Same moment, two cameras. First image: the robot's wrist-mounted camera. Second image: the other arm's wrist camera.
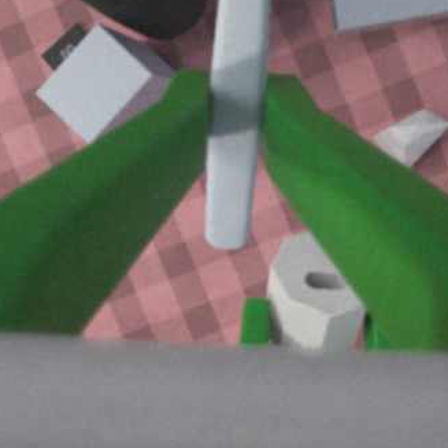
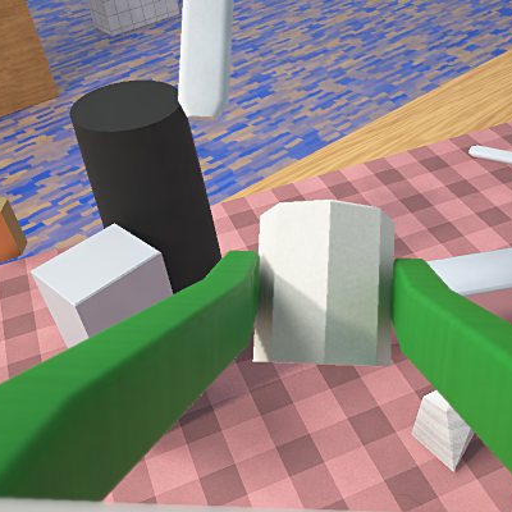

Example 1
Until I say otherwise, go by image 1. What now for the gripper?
Swing the grasped handle's tail end 4 degrees farther from the camera, pivoting on its leading end. Shift the grasped handle 30.6 mm right and 8.9 mm farther from the camera. Then push it straight in.
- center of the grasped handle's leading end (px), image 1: [226, 244]
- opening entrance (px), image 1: [326, 280]
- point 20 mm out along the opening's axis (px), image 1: [336, 240]
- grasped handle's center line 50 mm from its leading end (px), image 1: [235, 123]
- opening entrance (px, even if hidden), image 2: [329, 212]
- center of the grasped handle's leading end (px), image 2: [202, 118]
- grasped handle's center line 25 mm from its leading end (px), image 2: [207, 16]
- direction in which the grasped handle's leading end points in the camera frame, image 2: [-0.04, 1.00, -0.02]
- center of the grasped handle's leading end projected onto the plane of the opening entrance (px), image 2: [197, 202]
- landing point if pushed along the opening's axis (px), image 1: [224, 286]
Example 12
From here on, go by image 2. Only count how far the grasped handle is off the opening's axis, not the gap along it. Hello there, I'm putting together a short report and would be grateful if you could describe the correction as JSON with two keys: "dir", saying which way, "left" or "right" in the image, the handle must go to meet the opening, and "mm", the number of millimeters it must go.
{"dir": "right", "mm": 31.9}
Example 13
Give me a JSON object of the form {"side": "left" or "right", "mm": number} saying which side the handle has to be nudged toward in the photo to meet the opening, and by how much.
{"side": "right", "mm": 31.9}
